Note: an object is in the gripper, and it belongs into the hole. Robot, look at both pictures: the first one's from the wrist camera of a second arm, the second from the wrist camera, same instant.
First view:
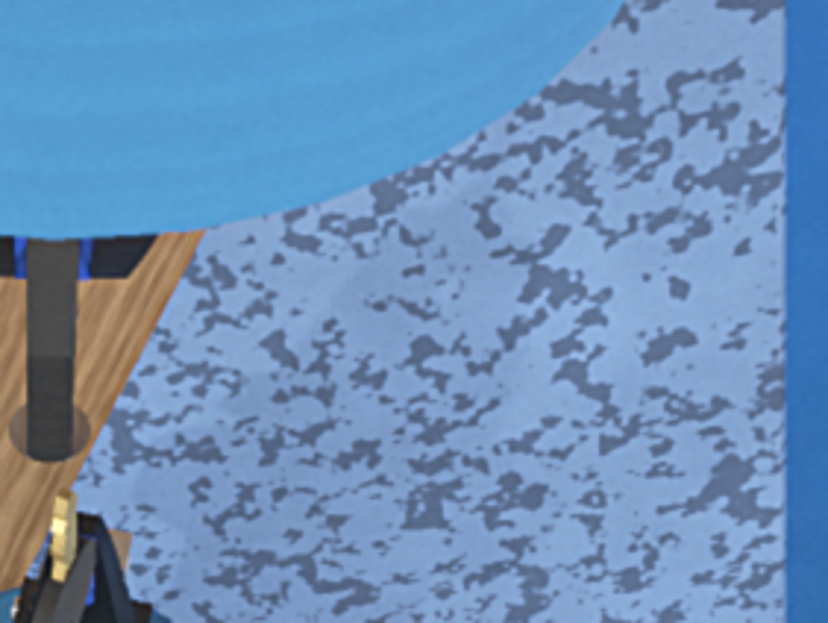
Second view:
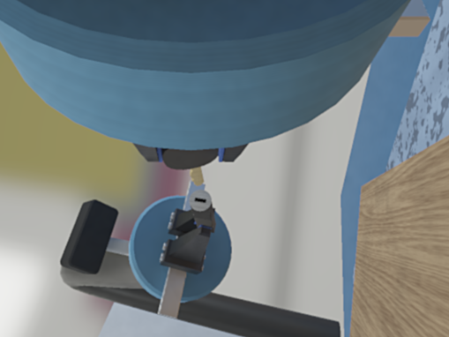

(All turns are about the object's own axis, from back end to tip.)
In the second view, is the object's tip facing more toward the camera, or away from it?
Away
